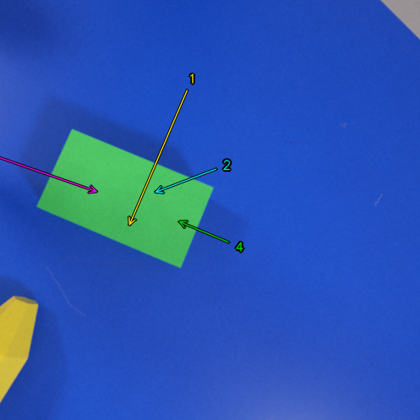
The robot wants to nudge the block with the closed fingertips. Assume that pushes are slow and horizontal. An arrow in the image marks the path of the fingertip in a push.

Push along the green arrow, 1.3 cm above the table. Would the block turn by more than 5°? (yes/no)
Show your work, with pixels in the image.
The push goes from (228, 242) to (179, 221).
In the image, it goes mostly left.
The center of mass is at (126, 200).
The push's line passes through the center of mass.
Pushing left, through the center of mass, slides it with almost no turn.
Answer: no
